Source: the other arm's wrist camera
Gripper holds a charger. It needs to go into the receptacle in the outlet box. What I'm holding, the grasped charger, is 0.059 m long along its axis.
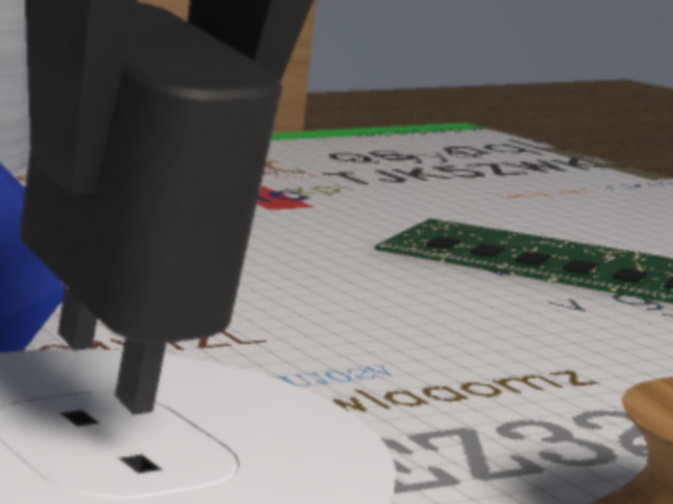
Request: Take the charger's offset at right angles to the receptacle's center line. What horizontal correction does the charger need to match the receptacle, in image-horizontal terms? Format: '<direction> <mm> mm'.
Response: right 1.7 mm
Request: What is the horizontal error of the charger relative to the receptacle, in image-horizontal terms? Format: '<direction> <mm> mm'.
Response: left 1.7 mm
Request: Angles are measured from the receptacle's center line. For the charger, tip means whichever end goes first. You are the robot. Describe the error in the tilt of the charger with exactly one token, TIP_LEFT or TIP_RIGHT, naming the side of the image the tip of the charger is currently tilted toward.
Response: TIP_LEFT
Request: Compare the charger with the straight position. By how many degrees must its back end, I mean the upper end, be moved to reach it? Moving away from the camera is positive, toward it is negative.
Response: +10°
